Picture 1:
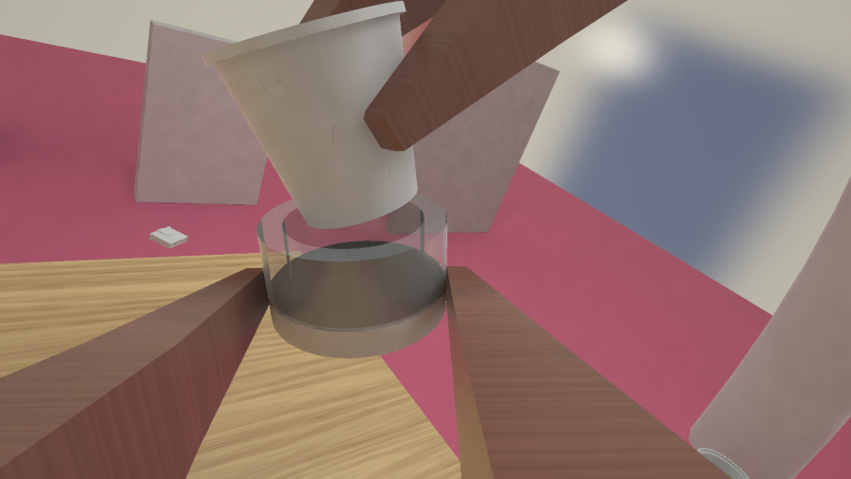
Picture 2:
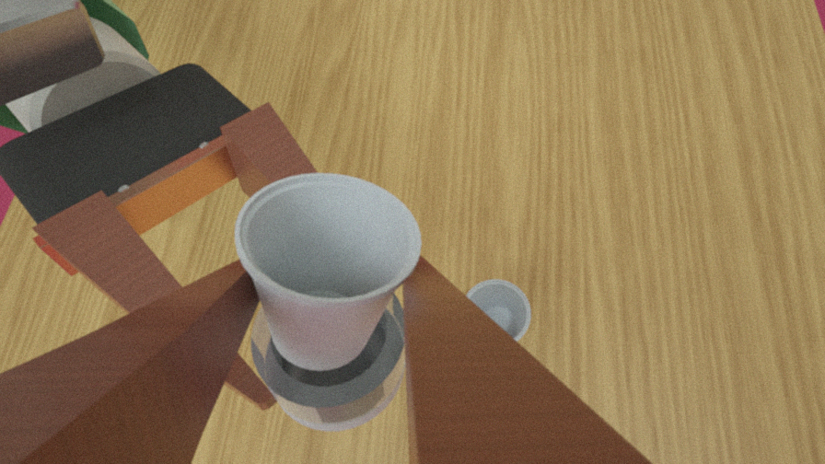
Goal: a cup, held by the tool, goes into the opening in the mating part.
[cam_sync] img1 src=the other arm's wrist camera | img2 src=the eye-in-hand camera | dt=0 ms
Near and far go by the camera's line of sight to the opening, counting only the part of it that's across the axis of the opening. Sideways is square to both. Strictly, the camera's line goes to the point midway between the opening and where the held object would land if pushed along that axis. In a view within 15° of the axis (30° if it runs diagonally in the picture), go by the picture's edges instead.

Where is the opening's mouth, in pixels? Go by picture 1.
(354, 217)
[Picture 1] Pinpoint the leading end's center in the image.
(361, 202)
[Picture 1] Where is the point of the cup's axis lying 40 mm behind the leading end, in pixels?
(307, 34)
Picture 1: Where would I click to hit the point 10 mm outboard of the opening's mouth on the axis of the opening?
(351, 180)
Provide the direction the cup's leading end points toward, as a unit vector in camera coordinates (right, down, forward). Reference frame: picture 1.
[0.24, 0.88, 0.40]
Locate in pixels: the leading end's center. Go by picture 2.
(321, 327)
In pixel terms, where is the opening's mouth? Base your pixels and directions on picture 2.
(329, 329)
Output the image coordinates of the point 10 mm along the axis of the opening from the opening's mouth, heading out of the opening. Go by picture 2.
(325, 314)
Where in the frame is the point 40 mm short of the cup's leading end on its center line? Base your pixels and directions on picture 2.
(331, 232)
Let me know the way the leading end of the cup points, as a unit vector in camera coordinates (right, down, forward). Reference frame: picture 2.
[-0.20, 0.72, 0.67]
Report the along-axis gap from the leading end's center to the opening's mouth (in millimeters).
4.2 mm
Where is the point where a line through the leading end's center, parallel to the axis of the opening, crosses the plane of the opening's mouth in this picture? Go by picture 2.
(323, 333)
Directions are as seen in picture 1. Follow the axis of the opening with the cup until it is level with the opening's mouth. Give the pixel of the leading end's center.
(362, 218)
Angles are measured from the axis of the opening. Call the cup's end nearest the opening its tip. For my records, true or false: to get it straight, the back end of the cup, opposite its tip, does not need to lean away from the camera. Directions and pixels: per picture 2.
True
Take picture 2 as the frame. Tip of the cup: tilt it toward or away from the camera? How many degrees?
Away, 5°
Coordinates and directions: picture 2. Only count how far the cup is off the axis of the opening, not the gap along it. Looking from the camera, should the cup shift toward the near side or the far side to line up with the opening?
Far side
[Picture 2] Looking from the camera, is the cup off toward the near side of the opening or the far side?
Near side
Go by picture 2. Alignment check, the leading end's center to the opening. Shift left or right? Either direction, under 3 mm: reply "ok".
ok
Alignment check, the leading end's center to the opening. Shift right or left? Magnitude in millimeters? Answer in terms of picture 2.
Right, 2.2 mm
